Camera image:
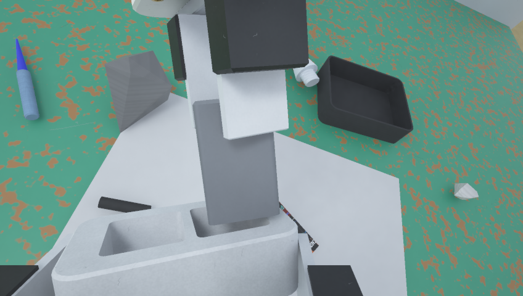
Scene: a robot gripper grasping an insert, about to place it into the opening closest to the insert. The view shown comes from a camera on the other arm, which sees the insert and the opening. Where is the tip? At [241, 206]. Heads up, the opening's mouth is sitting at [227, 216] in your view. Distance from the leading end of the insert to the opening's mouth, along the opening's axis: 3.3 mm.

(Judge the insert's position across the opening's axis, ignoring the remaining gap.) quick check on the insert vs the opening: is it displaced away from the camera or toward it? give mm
away from the camera, 1.6 mm
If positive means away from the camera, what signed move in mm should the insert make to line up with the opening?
-1.6 mm
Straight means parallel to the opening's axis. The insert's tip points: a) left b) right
b
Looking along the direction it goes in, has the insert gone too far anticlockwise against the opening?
No
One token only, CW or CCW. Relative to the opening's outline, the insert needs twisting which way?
CCW
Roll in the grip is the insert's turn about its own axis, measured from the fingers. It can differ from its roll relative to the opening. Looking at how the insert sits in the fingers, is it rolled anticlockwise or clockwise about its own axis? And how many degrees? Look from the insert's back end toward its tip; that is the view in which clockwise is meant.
Clockwise, 19 degrees
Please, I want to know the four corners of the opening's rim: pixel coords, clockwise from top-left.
[189, 209], [250, 199], [271, 224], [197, 238]
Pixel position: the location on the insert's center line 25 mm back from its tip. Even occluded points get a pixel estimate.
[234, 146]
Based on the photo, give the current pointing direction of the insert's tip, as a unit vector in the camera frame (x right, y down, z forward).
[0.09, 0.97, 0.22]
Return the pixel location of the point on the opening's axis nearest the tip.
[227, 208]
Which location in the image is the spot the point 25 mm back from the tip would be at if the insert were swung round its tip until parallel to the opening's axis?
[238, 146]
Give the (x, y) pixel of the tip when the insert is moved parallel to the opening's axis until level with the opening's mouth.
[241, 213]
